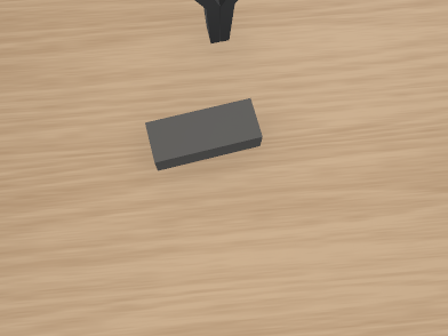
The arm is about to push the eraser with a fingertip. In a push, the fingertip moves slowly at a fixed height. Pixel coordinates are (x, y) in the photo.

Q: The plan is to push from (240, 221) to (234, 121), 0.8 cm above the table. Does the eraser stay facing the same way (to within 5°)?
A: No.
